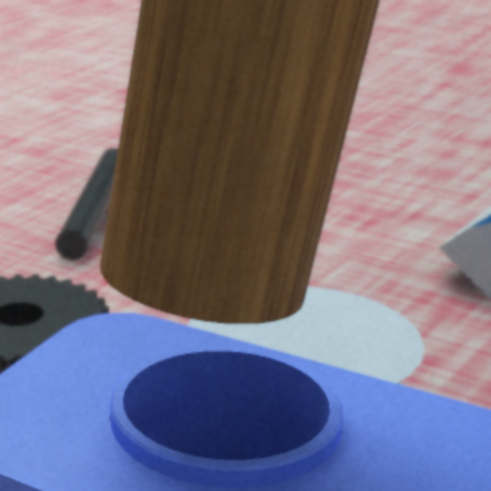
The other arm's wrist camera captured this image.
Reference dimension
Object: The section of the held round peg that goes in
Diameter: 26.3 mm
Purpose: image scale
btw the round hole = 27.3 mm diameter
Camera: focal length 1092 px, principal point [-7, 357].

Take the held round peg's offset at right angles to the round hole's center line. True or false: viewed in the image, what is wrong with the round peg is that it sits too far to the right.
False
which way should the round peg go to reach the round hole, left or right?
right
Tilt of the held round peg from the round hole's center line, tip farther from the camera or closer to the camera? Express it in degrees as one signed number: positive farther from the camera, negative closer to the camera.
-5
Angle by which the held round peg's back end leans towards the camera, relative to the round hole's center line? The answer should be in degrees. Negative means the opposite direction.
-5
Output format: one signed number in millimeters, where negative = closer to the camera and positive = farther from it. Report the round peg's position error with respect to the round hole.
1.3
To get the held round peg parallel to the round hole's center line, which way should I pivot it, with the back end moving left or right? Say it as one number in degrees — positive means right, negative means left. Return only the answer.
-9
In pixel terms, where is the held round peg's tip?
[200, 280]
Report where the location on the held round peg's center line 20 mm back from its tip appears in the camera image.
[231, 127]
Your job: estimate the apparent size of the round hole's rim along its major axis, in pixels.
206
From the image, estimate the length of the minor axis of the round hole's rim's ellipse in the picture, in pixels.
108
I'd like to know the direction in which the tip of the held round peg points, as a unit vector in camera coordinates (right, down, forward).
[-0.10, 0.89, 0.45]
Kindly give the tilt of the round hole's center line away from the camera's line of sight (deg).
58
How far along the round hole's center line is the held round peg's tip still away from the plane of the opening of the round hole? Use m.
0.0174 m
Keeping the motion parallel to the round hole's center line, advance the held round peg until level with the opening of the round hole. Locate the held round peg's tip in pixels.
[197, 394]
